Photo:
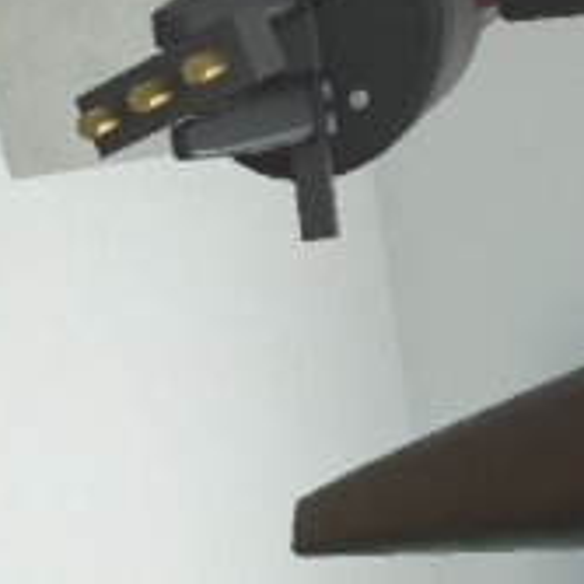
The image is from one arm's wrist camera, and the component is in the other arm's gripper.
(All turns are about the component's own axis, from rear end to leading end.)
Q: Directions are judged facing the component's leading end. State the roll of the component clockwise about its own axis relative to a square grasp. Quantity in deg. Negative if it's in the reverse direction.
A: -15.2

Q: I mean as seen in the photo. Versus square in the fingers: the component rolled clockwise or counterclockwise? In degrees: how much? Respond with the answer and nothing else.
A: counterclockwise, 15.2°

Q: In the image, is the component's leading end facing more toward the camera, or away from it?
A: toward
